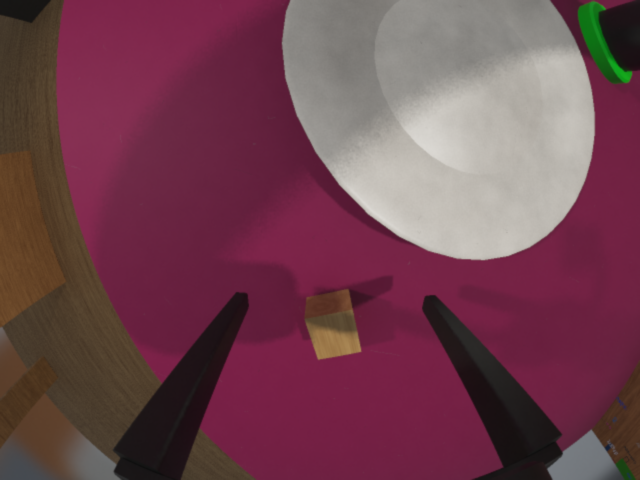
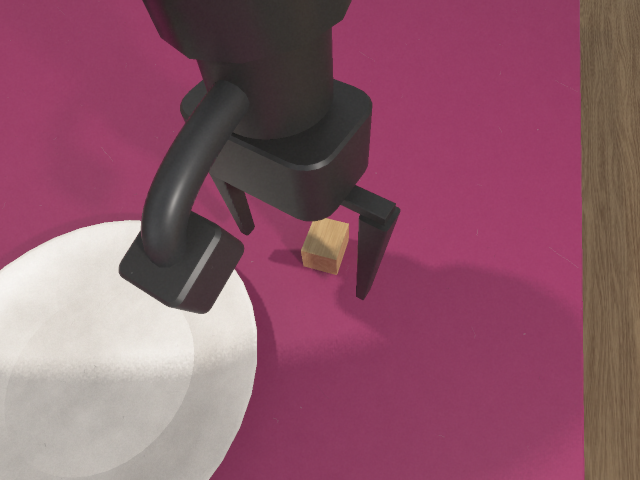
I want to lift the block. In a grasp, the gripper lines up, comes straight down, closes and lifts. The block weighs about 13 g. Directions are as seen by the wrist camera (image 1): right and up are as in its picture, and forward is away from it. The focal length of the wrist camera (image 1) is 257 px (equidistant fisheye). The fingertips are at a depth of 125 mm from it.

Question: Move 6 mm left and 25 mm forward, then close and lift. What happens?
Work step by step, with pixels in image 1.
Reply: Open fingertips: [250, 290] and [399, 293]
Their height above the table: 10 mm
Way in: clear.
The fingers overlap it by 14 mm from their tips.
They meet a corner or a slope.
That's too steep for friction to hold.
Answer: It slips out as the fingers close.

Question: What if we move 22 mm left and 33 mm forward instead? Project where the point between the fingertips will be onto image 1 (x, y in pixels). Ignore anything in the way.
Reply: [298, 290]

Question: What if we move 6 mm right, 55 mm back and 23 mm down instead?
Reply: [364, 407]

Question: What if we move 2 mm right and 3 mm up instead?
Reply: [341, 297]

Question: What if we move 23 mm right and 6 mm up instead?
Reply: [383, 290]

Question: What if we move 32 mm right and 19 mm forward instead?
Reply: [389, 294]
